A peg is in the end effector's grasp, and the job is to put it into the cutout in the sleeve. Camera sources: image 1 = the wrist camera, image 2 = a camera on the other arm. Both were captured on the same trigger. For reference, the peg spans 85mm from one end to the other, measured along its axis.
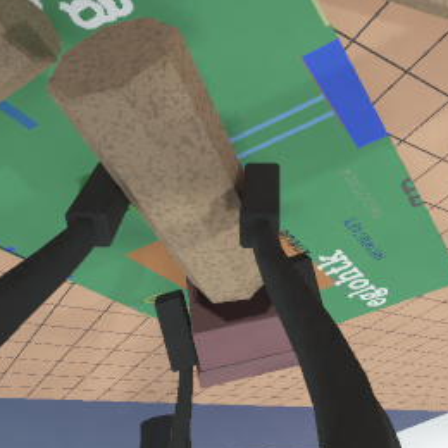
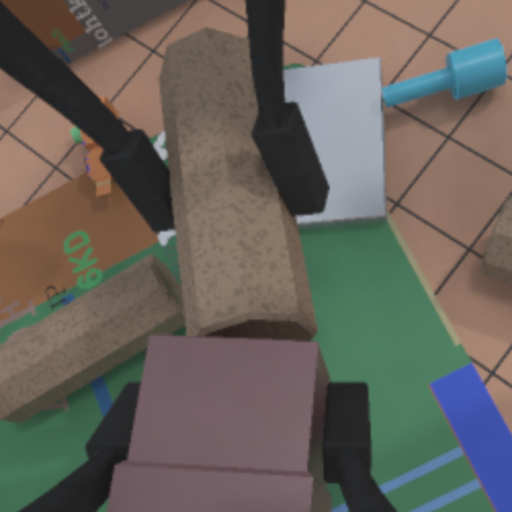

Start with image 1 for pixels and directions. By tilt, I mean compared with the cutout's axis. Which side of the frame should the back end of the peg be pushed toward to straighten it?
Right
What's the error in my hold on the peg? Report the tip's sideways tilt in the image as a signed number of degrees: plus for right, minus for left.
15.0°
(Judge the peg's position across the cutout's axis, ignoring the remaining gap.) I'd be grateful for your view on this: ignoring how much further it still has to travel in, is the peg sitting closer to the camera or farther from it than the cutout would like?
farther
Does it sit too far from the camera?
Yes.
